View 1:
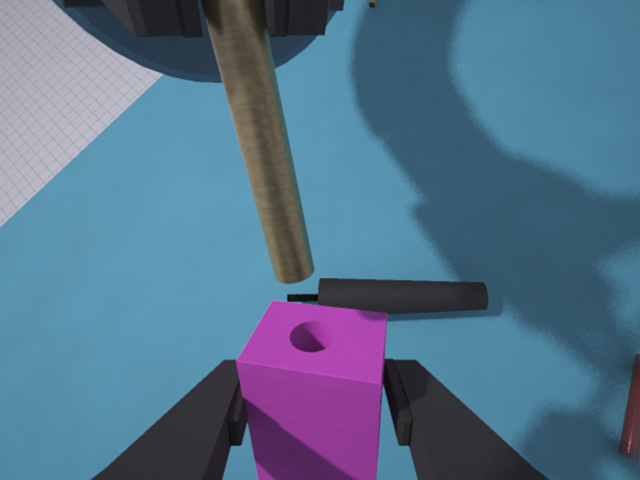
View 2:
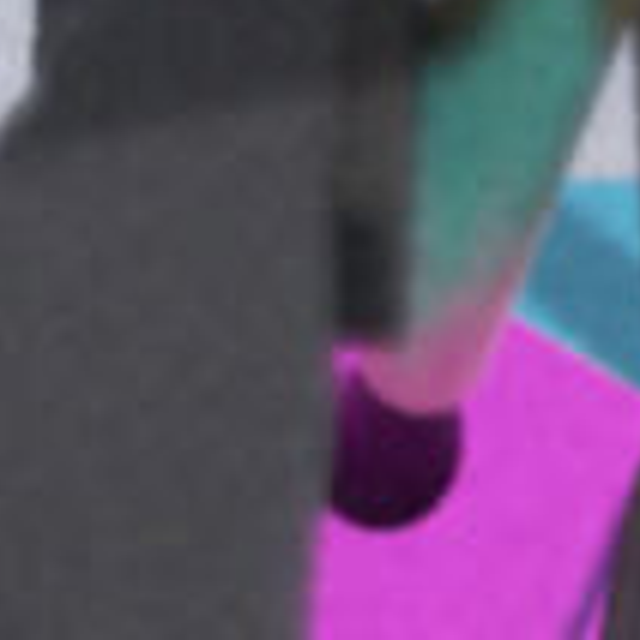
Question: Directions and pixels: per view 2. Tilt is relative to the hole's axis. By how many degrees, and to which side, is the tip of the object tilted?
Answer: 7° to the left
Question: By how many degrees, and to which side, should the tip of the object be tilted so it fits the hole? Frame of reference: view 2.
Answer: 7° to the right
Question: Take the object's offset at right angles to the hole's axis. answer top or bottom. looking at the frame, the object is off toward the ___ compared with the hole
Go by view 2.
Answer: top
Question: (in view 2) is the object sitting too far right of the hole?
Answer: yes
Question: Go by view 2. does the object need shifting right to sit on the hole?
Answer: no
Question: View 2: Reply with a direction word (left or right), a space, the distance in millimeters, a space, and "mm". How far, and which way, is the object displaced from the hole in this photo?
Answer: right 2.5 mm
